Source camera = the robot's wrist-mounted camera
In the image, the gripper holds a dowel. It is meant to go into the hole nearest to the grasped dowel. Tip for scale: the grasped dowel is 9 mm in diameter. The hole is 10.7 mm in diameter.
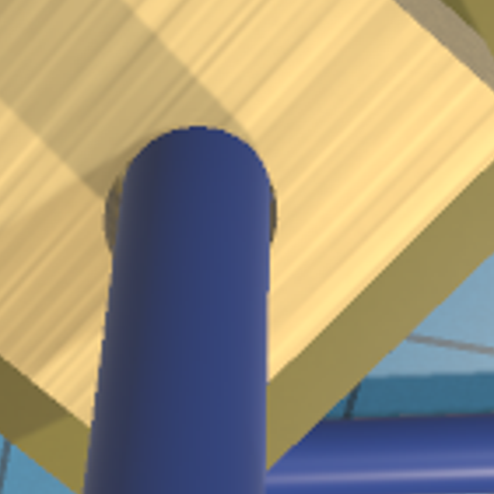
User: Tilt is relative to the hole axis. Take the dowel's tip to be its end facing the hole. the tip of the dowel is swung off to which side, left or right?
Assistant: right
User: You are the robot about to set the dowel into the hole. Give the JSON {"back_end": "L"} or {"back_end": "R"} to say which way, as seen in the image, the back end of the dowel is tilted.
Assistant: {"back_end": "L"}
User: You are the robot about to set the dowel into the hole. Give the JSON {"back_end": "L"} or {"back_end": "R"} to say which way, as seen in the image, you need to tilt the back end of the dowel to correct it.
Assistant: {"back_end": "R"}
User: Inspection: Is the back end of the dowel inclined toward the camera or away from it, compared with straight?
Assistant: The back end is inclined 8° away from the camera.
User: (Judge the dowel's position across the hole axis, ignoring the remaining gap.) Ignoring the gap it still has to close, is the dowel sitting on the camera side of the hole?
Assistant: Yes
